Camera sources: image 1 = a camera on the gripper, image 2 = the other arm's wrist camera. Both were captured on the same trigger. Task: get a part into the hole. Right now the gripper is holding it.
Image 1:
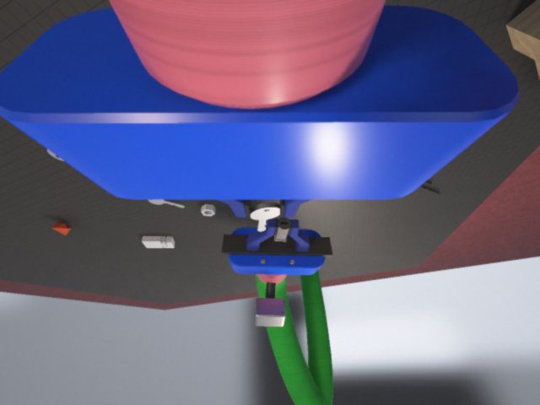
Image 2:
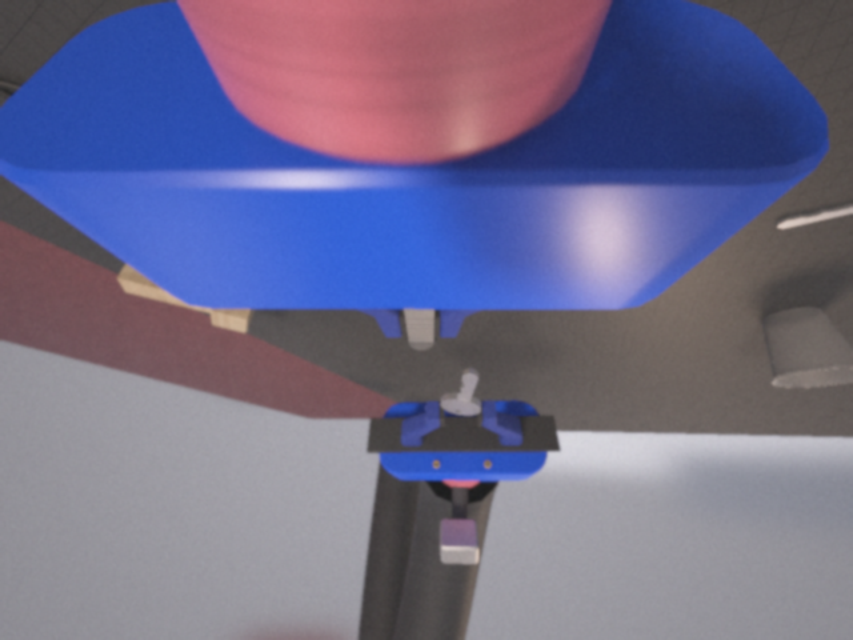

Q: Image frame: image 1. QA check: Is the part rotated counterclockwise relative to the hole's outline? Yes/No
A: Yes
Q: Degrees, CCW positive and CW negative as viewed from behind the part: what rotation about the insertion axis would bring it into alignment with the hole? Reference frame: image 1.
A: -10°
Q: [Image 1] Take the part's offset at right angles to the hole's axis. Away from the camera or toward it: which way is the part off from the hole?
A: toward
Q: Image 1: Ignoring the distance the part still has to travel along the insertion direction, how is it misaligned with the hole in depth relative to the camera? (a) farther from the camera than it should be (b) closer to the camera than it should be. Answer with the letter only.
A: b
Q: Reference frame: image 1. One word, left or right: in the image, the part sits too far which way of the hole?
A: left
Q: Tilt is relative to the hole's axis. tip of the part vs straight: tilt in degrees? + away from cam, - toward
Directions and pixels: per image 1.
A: +8°
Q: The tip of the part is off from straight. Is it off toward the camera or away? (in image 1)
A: away
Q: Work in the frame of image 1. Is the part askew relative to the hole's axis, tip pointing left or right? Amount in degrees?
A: left, 4 degrees
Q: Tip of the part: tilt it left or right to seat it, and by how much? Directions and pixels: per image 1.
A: Right by 4°
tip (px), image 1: (261, 230)
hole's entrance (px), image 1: (284, 223)
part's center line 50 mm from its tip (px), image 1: (266, 205)
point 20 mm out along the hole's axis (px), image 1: (287, 212)
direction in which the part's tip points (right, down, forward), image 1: [-0.11, 0.43, 0.90]
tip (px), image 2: (471, 371)
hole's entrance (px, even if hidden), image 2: (421, 335)
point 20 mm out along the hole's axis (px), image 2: (422, 352)
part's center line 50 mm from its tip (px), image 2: (458, 410)
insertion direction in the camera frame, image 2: [-0.01, -0.45, -0.89]
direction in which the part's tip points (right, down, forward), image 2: [0.03, -0.58, -0.82]
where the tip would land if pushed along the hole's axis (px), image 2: (474, 363)
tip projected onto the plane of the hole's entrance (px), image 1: (260, 234)
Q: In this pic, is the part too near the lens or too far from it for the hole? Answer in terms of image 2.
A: Too near
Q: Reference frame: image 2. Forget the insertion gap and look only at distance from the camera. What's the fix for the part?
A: Move it away from the camera.
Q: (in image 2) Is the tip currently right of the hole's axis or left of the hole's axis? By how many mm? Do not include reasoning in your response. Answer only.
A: right, 23.1 mm
